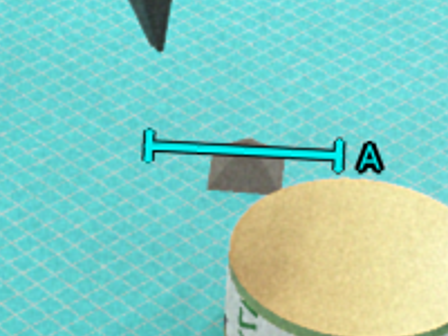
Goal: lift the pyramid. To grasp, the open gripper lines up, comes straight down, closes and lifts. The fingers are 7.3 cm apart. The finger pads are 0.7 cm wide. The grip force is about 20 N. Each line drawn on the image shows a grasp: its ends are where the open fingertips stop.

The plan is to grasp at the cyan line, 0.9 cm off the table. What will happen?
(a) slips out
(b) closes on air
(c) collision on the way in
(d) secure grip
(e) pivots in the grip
a
